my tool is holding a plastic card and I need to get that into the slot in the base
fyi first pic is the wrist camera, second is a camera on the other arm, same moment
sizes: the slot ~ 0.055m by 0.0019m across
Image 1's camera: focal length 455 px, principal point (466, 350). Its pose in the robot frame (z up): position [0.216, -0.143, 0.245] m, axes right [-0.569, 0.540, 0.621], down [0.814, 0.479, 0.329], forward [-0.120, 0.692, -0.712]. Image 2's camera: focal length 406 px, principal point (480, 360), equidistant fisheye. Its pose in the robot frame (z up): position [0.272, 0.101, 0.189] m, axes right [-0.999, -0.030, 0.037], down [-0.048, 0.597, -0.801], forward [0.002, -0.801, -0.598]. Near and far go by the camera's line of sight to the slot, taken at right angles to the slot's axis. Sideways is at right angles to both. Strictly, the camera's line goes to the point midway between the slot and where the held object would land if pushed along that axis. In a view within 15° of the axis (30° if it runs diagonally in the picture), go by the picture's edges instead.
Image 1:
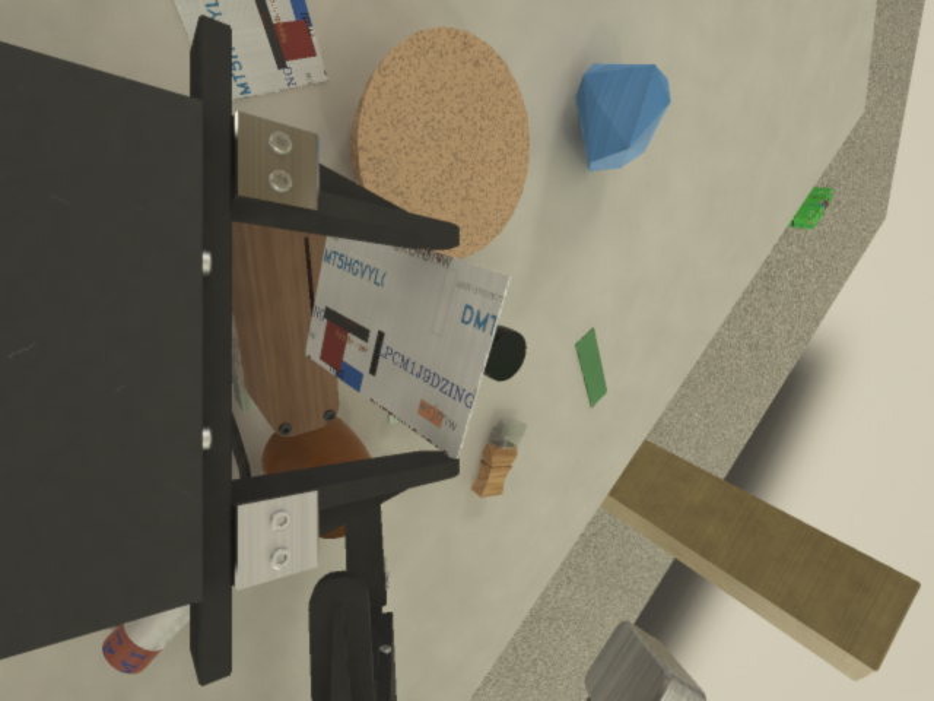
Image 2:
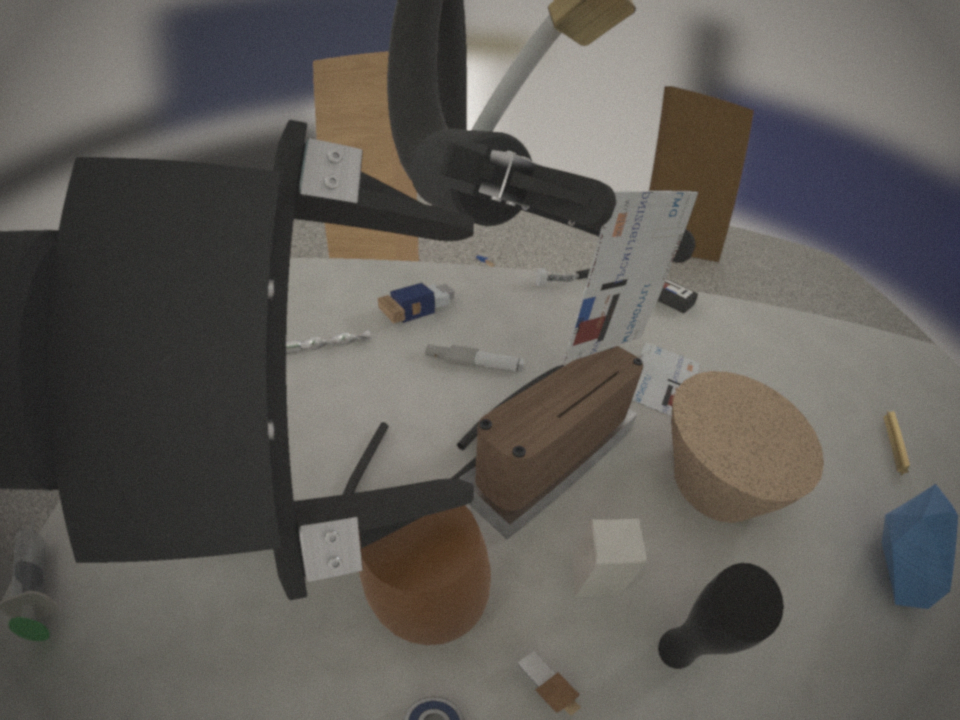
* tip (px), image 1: (317, 288)
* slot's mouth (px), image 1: (312, 302)
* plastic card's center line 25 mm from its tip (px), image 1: (354, 307)
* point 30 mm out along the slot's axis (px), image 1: (341, 322)
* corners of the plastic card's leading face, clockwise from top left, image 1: (329, 221), (331, 221), (307, 350), (305, 351)
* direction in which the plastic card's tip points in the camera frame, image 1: [-0.72, -0.35, 0.60]
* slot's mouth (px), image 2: (591, 392)
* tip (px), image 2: (604, 349)
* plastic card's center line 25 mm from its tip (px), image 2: (619, 310)
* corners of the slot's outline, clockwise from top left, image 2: (556, 415), (617, 370), (619, 372), (559, 417)
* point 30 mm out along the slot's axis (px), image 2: (603, 344)
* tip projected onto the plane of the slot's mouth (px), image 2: (597, 379)
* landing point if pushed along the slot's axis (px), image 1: (299, 277)
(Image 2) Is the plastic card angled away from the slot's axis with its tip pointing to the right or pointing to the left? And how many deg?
5° left
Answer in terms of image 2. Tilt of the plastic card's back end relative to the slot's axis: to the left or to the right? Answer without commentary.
right
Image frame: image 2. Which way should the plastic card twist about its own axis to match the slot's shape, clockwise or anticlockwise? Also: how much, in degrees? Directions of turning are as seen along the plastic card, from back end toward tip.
15° anticlockwise
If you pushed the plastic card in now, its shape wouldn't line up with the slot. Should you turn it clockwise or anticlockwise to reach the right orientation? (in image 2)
Turn it anticlockwise.
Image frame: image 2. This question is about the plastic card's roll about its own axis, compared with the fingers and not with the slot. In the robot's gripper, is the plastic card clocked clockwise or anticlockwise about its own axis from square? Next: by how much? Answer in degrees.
1° anticlockwise
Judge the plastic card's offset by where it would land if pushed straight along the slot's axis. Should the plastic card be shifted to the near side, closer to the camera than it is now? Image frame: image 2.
Yes
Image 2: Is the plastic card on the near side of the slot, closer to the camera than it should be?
No
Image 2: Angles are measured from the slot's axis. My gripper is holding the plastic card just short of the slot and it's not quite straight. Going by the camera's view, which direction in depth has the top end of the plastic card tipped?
Toward the camera
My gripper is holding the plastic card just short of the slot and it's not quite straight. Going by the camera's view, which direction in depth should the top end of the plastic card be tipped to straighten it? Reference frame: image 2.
Away from the camera
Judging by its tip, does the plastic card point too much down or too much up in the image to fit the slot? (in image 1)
up
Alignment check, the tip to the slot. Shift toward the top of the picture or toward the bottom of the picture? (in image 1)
down
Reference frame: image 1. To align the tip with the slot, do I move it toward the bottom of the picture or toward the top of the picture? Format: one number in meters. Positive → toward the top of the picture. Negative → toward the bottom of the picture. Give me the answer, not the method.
-0.0116
